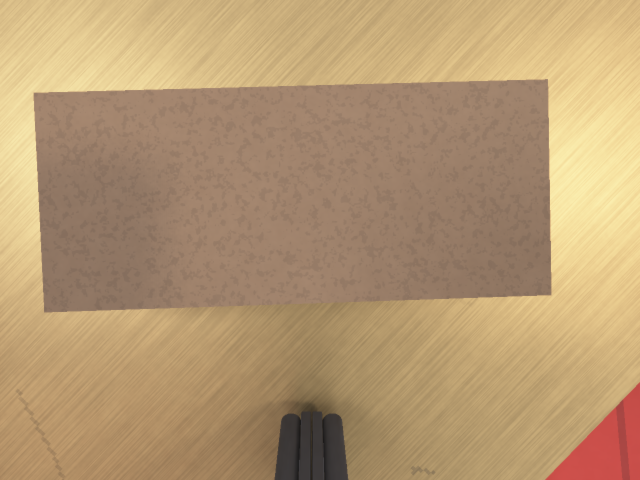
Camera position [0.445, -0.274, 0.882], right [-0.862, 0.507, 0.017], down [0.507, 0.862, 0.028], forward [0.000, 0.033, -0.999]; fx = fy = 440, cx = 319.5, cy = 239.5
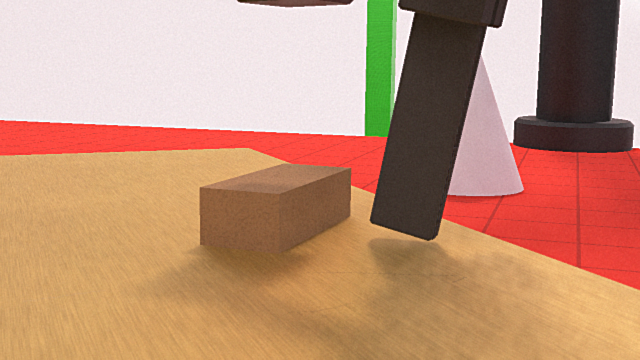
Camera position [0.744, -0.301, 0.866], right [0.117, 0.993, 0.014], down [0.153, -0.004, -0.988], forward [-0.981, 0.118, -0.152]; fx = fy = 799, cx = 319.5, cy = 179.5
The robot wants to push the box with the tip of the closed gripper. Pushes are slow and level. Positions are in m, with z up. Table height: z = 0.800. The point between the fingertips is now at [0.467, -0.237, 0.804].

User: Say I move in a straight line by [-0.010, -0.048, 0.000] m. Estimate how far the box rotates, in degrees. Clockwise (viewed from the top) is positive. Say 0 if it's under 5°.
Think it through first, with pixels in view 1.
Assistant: The push goes from [311, 469] to [220, 210].
In view 1, it goes mostly up.
The center of mass is at [298, 200].
The push's line passes left of the center of mass.
Pushing up, left of the center of mass, turns it clockwise.
Answer: 36

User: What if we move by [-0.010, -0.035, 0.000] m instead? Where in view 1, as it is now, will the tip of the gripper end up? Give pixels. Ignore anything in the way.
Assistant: [262, 275]
